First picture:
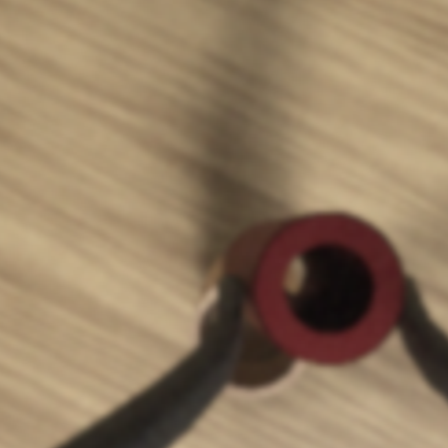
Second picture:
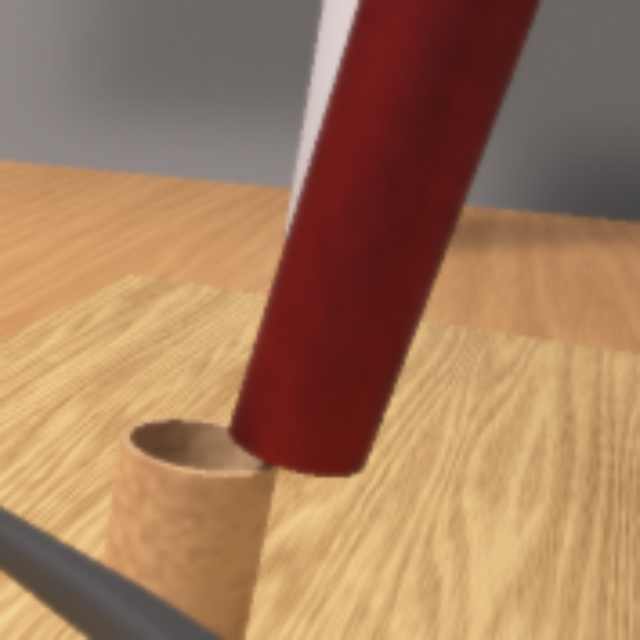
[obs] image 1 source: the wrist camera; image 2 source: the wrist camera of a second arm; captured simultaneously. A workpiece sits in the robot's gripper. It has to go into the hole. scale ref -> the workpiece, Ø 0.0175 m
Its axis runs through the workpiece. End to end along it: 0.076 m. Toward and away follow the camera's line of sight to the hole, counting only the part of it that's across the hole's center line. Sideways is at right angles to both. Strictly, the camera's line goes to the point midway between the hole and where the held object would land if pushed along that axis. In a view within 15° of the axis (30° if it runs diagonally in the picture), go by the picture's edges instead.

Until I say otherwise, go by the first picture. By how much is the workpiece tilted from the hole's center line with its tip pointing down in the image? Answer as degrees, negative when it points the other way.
5
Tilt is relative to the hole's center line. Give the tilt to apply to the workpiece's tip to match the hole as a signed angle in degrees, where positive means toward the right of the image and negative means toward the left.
+4°
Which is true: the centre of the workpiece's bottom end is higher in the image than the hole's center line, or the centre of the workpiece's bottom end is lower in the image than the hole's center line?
higher
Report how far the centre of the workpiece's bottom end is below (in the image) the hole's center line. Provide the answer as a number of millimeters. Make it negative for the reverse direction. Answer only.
-11.6
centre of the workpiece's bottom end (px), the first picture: (272,272)
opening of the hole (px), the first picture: (250,337)
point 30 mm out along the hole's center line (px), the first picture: (249,371)
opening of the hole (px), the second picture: (198,444)
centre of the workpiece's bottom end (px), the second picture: (295,445)
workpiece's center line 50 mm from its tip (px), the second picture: (427,55)
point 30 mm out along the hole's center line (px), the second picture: (233,230)
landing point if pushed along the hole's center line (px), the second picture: (292,461)
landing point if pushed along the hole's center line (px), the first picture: (272,271)
